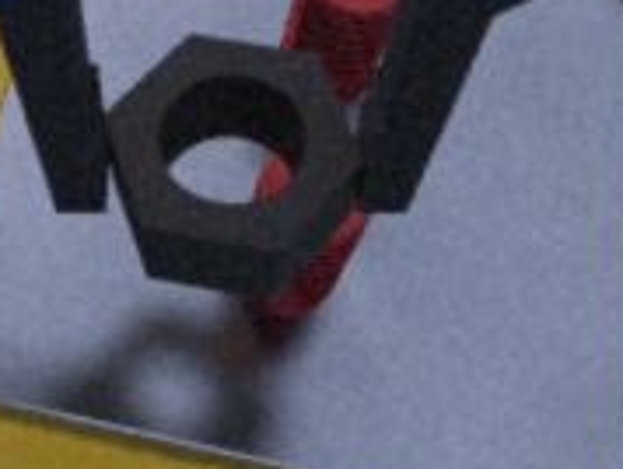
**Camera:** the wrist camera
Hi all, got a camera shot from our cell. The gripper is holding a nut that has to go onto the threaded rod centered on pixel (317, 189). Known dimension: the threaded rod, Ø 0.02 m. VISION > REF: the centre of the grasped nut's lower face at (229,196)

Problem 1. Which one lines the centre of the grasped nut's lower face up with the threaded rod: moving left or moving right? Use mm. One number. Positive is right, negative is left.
12.8
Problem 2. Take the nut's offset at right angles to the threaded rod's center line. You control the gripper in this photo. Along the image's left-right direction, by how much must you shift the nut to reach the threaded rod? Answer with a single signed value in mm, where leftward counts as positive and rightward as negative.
-12.8 mm
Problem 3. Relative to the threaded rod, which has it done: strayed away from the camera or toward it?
toward
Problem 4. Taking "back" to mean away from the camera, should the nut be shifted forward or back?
back
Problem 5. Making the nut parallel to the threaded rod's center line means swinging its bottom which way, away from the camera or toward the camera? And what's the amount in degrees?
Toward, 2 degrees
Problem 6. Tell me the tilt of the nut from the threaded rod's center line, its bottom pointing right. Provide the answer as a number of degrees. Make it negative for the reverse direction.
6
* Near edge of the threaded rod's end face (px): (302,235)
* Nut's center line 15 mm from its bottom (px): (232,144)
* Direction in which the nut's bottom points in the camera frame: [0.00, 0.39, 0.92]
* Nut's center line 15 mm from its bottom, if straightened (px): (243,144)
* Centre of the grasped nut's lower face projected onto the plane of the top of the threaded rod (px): (221,224)
